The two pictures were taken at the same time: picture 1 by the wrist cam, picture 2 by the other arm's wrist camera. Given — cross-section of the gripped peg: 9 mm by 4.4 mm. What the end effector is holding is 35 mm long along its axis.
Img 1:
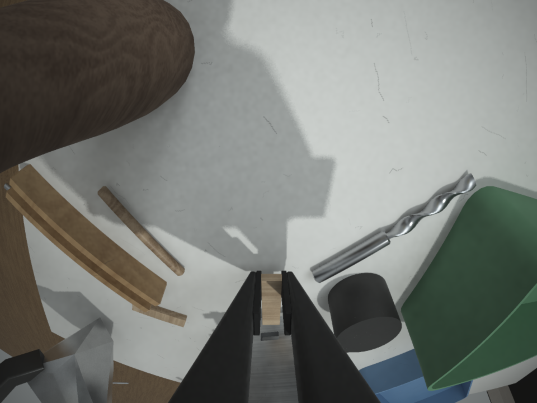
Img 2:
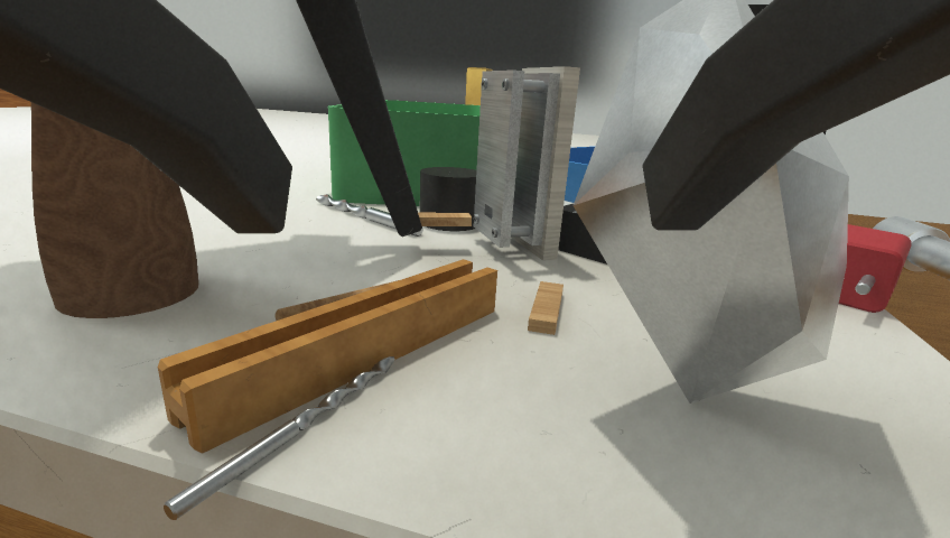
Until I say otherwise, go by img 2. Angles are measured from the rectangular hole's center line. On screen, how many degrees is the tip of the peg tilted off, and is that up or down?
2°, down
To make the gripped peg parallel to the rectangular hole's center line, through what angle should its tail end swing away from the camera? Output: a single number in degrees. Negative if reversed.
-9
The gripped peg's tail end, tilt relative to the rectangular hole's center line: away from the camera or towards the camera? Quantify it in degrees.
9° away
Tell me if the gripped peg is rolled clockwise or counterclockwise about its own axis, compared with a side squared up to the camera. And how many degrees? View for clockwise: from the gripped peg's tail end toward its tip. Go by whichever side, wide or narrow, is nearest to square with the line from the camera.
Can't tell exactly from this view: probably between 32° clockwise and 4° clockwise. I'd look again from closer, or from another side.
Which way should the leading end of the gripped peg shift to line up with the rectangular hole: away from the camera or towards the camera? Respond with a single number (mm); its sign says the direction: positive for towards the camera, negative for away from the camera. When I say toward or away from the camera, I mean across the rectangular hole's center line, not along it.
3.2
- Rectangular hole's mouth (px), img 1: (269, 336)
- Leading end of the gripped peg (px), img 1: (271, 321)
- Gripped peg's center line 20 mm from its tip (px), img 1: (271, 298)
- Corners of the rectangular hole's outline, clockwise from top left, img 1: (260, 332), (278, 331), (278, 339), (260, 340)
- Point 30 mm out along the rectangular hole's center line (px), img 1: (258, 304)
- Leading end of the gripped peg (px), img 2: (470, 219)
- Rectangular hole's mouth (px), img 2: (488, 211)
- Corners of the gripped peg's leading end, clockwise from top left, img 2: (468, 212), (471, 217), (471, 226), (468, 221)
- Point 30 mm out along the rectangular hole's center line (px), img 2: (426, 213)
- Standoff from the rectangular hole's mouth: 8.3 mm
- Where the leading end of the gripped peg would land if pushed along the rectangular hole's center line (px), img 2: (486, 219)
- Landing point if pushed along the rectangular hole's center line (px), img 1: (273, 329)
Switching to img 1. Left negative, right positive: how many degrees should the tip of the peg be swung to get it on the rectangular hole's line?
9°
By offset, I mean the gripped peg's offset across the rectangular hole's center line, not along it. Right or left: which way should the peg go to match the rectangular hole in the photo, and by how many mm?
Left, 3.2 mm
